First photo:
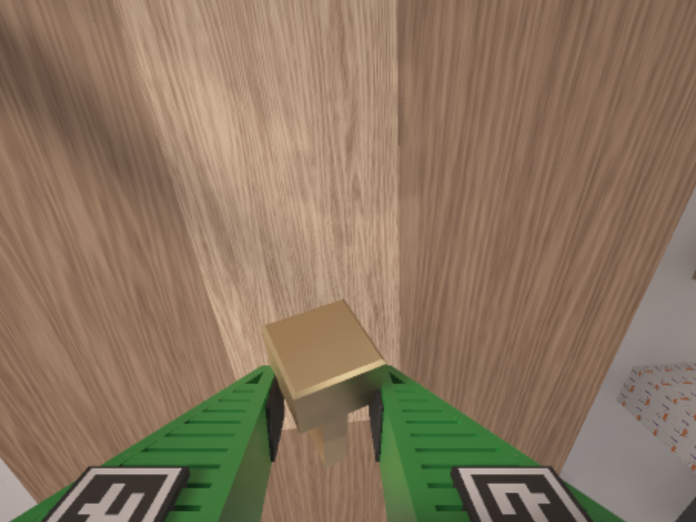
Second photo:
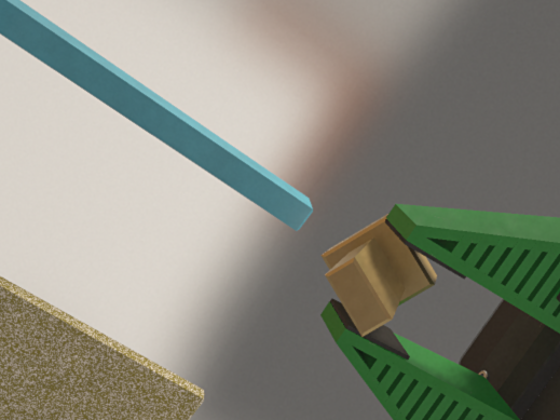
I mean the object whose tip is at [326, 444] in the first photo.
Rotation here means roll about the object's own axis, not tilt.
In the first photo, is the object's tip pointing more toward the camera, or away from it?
away

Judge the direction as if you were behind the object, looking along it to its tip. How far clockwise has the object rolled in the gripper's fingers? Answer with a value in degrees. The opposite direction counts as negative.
-25

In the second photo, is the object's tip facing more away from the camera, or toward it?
toward

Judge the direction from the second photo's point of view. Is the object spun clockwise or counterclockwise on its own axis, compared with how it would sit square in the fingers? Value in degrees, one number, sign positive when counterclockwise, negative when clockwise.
-25
